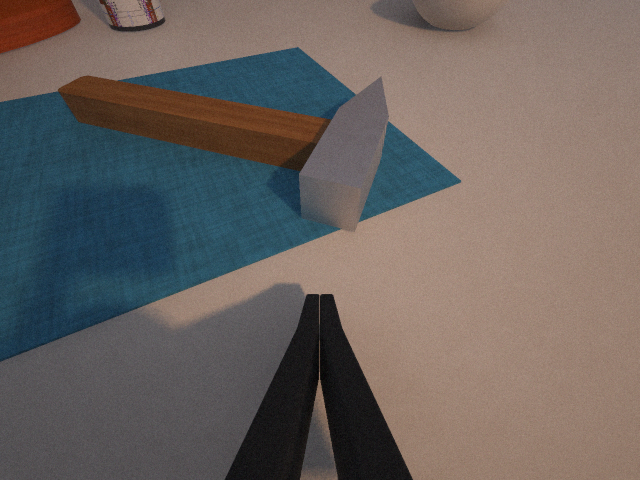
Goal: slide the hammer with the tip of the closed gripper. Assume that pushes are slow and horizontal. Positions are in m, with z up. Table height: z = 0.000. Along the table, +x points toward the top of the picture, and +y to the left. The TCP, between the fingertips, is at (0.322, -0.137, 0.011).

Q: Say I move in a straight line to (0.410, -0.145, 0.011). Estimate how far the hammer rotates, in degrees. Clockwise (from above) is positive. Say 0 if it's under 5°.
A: 0

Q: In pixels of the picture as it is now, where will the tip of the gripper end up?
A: (333, 178)

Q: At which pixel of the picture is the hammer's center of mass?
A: (334, 148)

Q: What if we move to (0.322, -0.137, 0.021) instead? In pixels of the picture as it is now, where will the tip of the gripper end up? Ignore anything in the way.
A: (319, 306)

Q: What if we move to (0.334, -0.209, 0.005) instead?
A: (482, 299)

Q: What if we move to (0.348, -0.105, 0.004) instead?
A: (253, 274)
